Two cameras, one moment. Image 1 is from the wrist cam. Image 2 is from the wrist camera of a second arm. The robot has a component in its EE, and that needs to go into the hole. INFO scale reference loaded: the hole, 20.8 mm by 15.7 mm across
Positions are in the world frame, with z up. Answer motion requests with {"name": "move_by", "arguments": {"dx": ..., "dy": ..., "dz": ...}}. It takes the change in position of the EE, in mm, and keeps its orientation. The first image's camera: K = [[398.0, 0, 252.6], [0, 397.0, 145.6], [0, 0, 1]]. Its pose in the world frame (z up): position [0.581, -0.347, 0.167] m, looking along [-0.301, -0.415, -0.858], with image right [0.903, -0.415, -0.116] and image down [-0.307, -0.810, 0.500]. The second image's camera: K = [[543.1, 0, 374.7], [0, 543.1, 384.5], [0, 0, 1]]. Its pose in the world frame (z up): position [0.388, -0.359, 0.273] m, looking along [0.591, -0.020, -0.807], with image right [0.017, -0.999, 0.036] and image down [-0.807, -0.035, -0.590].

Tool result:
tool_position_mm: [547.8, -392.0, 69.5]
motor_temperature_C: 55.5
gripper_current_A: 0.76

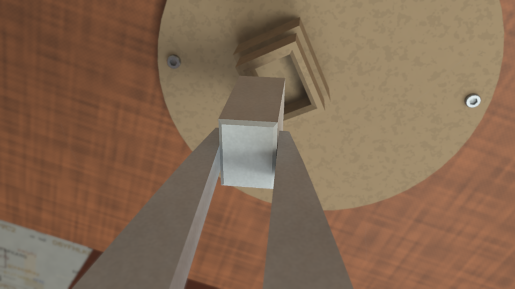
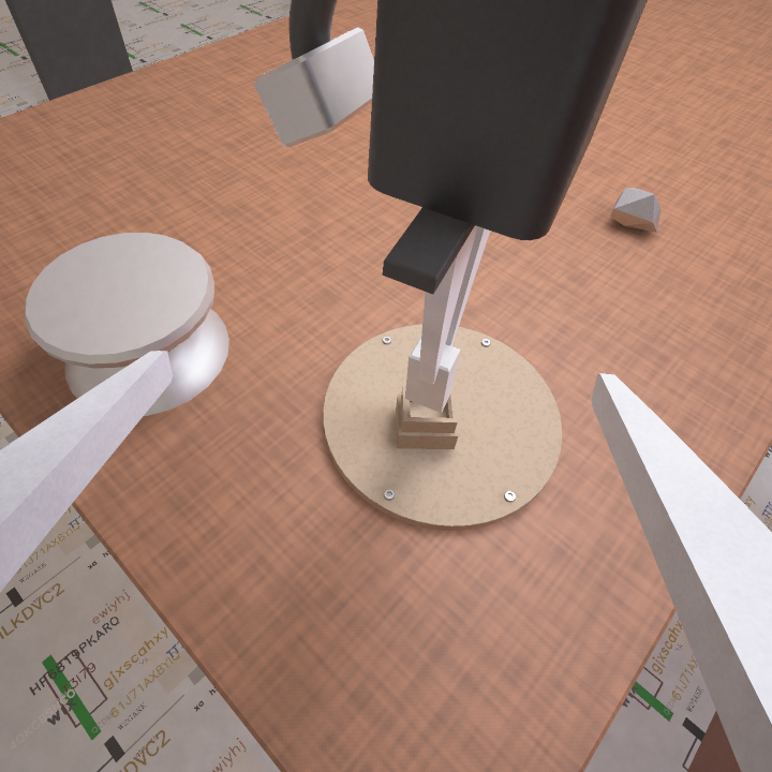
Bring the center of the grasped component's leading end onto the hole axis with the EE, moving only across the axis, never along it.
{"name": "move_by", "arguments": {"dx": 5.0, "dy": -2.4, "dz": 0.0}}
